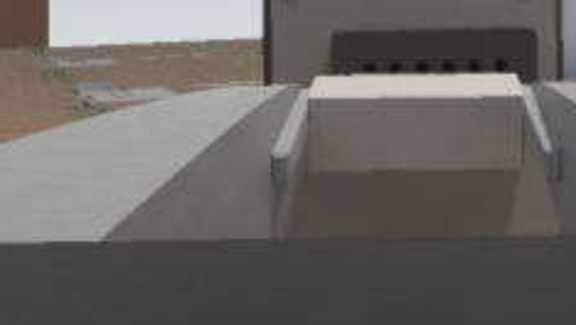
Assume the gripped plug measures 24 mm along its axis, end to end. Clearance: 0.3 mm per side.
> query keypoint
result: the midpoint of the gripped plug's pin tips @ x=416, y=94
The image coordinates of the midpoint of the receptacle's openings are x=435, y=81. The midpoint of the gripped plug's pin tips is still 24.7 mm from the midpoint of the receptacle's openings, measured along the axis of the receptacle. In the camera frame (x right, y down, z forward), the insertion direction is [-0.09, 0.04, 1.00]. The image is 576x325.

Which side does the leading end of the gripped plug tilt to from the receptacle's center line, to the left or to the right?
right

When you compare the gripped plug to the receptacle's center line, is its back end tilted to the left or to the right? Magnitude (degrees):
4° left

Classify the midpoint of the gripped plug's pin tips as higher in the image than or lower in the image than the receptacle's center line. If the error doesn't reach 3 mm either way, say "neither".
neither

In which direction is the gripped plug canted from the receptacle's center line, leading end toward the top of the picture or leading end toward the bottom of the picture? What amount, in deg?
7° up

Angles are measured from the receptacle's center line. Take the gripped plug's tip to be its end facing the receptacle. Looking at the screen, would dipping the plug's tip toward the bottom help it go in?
Yes

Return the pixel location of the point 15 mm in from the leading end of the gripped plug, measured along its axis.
x=416, y=117

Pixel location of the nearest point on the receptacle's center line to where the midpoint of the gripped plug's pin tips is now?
x=448, y=96

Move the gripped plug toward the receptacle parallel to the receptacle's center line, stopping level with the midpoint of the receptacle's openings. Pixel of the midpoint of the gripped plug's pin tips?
x=407, y=79
